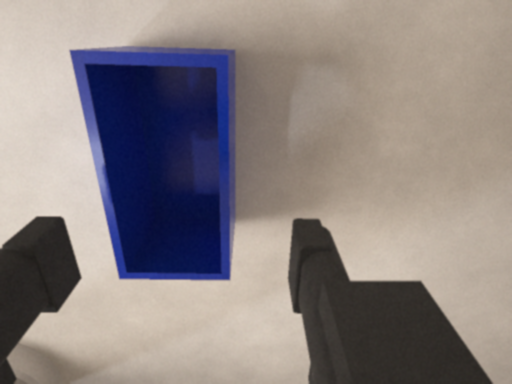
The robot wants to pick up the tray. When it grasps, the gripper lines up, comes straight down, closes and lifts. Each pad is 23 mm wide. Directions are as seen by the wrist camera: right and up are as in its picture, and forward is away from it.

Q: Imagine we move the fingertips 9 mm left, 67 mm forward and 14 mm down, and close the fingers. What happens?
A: It's held firmly, and lifts cleanly.

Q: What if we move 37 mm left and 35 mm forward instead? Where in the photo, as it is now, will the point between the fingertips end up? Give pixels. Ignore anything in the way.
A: (120, 235)

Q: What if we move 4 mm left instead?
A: (172, 249)

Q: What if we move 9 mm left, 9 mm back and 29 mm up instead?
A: (146, 162)

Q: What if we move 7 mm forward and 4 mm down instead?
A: (187, 256)

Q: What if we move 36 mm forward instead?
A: (201, 235)

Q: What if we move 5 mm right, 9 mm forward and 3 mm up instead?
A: (200, 236)

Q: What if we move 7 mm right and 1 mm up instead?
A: (204, 246)

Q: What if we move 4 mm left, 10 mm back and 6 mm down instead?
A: (160, 276)
